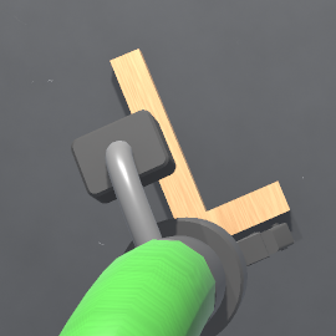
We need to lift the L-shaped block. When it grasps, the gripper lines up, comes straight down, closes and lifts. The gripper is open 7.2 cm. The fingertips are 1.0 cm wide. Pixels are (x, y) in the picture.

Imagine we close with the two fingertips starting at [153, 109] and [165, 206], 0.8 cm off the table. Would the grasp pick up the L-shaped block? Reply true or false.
false
